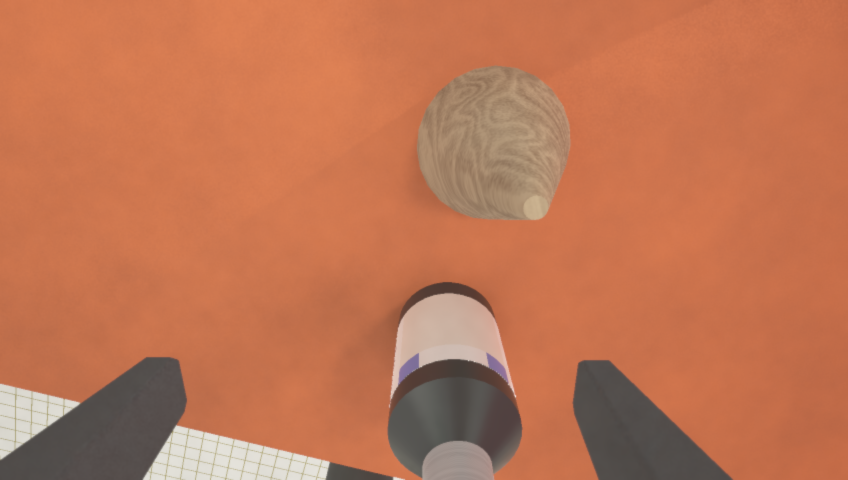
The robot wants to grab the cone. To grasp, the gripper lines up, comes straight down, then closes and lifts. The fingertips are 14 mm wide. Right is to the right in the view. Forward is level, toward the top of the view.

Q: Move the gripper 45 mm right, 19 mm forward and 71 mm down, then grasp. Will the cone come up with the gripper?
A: Yes

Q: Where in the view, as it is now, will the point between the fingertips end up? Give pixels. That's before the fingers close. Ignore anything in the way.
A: [530, 202]

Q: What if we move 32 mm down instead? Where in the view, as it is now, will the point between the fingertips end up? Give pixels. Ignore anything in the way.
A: [389, 309]

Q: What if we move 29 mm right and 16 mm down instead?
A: [502, 341]

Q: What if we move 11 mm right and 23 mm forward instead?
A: [431, 288]

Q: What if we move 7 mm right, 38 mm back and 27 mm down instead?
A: [414, 431]
